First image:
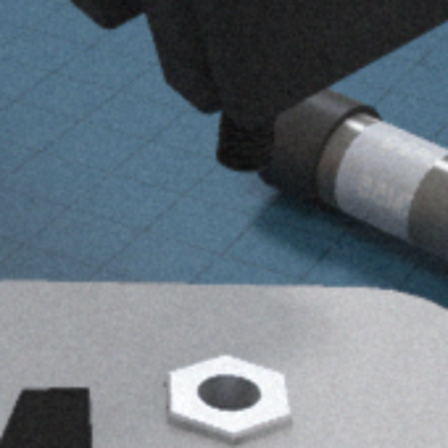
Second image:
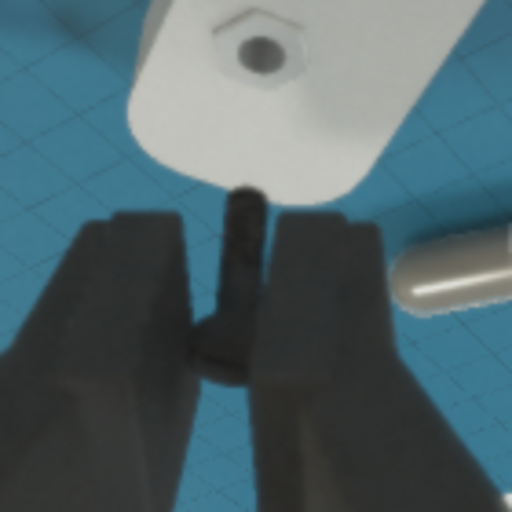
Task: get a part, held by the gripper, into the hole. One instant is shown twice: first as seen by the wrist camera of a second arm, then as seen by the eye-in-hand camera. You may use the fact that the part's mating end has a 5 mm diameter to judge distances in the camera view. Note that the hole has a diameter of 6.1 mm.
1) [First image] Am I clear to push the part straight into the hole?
Yes. It's lined up and straight, so slide it straight in.
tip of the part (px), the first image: (243, 160)
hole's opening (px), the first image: (229, 392)
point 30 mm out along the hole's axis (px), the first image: (251, 102)
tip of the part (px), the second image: (247, 198)
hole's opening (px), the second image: (261, 55)
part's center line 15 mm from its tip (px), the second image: (238, 305)
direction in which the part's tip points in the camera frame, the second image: [-0.02, -0.82, 0.57]
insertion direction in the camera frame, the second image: [-0.01, -0.80, 0.61]
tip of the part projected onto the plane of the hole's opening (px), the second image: (262, 54)
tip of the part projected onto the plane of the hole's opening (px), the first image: (226, 392)
